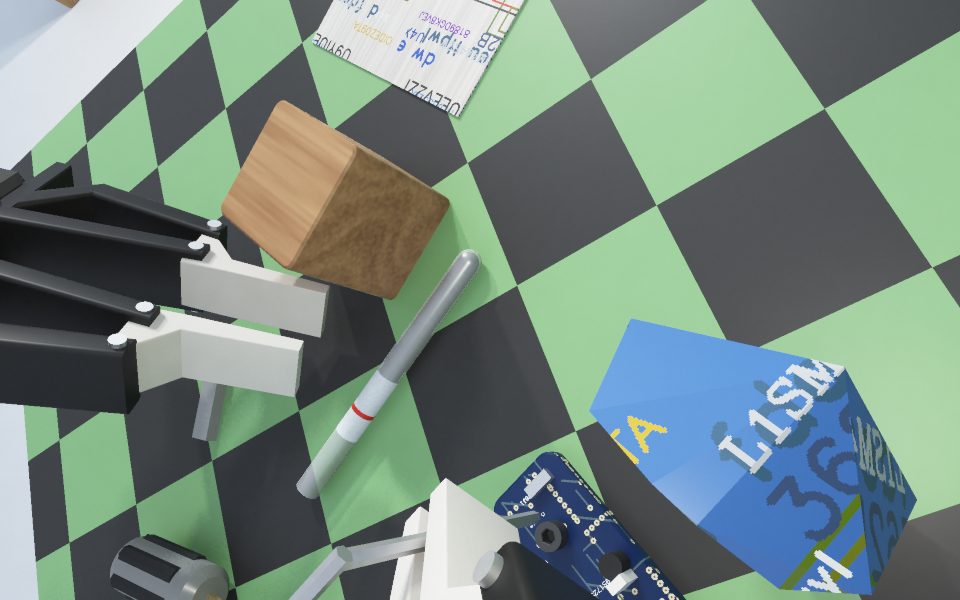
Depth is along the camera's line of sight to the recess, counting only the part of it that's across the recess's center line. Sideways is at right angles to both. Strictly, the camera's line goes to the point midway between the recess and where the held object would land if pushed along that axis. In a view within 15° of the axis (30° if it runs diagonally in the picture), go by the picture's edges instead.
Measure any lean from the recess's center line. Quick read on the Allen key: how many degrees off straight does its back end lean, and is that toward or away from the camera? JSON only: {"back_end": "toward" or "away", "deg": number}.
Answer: {"back_end": "toward", "deg": 2.0}
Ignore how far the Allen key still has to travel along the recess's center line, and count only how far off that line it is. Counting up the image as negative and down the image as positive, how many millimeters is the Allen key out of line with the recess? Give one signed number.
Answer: -5 mm
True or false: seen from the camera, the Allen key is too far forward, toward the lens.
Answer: True
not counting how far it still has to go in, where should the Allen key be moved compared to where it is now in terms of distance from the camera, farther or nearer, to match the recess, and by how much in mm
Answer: farther, 3 mm
